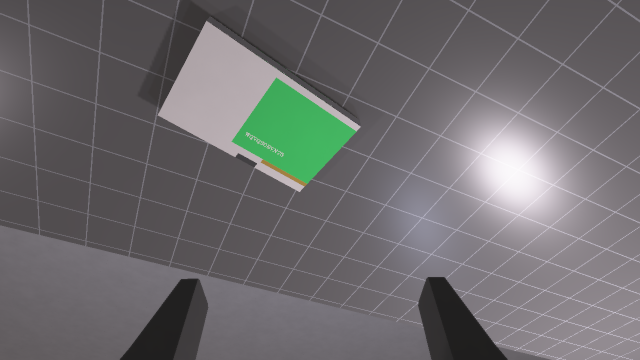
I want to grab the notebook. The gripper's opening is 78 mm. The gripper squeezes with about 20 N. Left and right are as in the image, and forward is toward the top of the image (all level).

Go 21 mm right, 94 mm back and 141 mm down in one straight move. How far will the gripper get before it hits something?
All the way
